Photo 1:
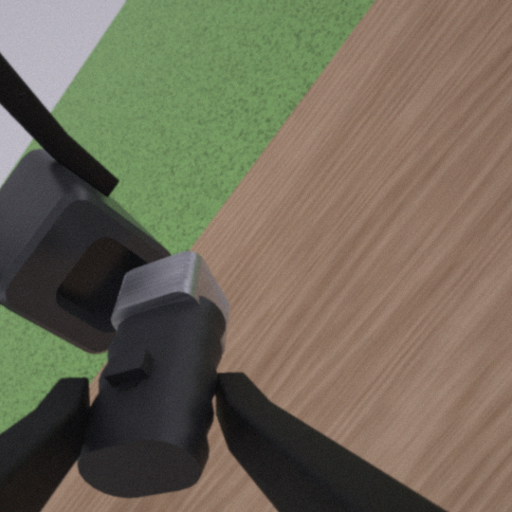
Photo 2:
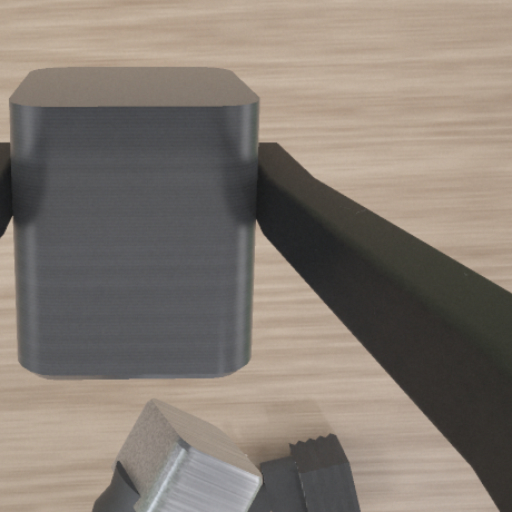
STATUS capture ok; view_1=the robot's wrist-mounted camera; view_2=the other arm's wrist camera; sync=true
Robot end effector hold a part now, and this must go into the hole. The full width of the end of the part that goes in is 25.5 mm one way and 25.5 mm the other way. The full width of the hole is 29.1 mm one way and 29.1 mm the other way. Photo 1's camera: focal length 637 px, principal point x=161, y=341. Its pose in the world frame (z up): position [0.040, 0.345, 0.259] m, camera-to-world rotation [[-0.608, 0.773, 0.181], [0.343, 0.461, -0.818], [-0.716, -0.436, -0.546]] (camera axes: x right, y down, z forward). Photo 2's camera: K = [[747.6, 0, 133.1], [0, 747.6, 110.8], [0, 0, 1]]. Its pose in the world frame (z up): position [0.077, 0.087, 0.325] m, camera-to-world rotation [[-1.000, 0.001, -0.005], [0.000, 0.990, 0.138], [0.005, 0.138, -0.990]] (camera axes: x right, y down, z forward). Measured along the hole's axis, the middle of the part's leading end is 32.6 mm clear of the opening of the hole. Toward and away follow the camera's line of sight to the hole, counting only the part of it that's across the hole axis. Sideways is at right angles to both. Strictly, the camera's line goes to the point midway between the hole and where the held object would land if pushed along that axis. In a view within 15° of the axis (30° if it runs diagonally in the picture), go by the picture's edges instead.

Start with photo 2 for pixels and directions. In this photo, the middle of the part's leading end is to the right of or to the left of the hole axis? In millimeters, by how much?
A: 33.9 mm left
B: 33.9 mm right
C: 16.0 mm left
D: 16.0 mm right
D
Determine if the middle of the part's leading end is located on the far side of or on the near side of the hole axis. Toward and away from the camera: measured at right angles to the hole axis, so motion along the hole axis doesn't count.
Far side
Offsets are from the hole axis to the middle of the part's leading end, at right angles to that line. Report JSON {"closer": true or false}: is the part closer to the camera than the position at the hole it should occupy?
{"closer": false}
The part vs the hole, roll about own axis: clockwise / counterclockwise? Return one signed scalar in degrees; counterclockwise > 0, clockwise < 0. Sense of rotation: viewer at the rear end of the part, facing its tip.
-17
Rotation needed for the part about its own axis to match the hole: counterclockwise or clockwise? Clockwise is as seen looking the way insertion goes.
Counterclockwise
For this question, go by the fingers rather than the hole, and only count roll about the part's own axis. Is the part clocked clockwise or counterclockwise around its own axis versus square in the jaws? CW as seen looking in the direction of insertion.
Counterclockwise
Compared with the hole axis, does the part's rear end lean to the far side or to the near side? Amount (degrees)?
Near side, 19 degrees
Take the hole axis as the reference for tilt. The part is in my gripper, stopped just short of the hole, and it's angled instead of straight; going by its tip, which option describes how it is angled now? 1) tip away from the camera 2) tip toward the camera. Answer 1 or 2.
1
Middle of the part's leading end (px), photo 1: x=177, y=291
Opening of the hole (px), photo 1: x=107, y=287
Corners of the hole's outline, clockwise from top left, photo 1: x=101, y=230, x=164, y=274, x=113, y=338, x=48, y=300
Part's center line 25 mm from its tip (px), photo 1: x=164, y=351
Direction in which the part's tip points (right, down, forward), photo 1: [0.16, -0.69, 0.71]
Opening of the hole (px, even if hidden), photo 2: x=137, y=309
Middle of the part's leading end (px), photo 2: x=205, y=435
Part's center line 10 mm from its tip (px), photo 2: x=184, y=473
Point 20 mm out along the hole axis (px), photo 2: x=137, y=389
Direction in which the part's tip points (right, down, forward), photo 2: [0.50, -0.86, 0.08]
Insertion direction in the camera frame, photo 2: [0.00, -0.98, -0.20]
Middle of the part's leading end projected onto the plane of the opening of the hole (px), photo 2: x=208, y=308
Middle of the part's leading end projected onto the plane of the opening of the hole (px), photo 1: x=137, y=249
